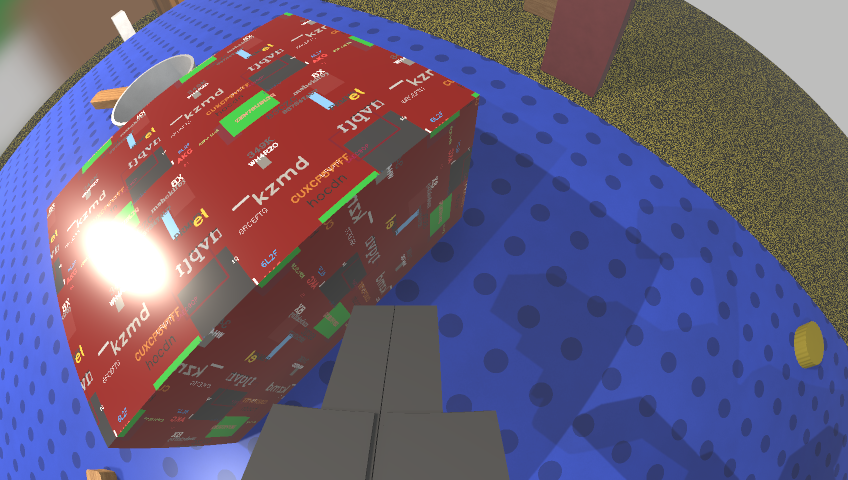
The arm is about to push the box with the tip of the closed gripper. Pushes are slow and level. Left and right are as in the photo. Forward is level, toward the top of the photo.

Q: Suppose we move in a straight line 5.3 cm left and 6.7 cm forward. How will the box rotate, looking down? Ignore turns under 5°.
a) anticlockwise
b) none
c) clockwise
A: a
